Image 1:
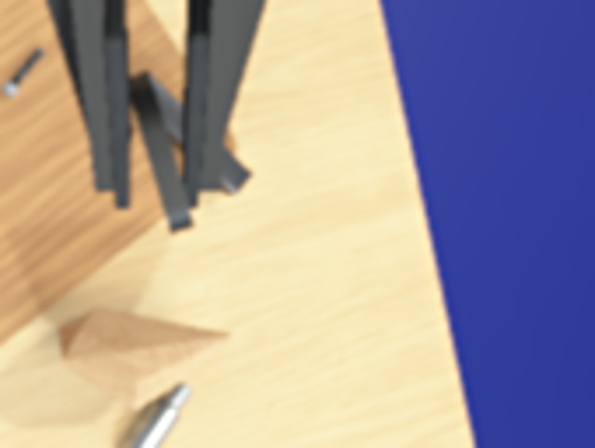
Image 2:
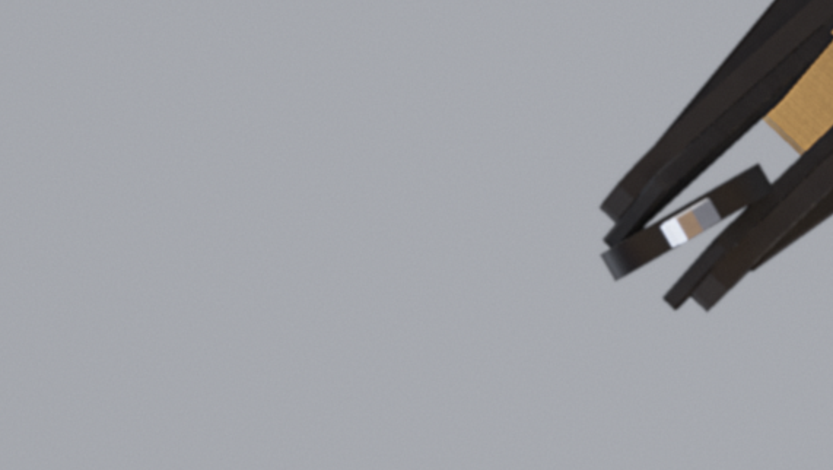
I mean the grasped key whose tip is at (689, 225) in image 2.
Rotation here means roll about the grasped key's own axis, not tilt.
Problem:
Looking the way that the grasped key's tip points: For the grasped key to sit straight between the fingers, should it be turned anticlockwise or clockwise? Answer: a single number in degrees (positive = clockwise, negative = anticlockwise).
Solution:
15.8
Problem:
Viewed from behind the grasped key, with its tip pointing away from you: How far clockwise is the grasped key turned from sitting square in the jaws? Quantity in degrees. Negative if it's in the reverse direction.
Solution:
-15.8
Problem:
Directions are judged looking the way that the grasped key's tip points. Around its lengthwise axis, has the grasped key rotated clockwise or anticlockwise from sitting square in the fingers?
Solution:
anticlockwise
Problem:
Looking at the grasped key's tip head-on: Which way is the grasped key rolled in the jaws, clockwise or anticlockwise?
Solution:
clockwise
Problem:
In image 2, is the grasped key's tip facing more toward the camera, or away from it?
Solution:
toward
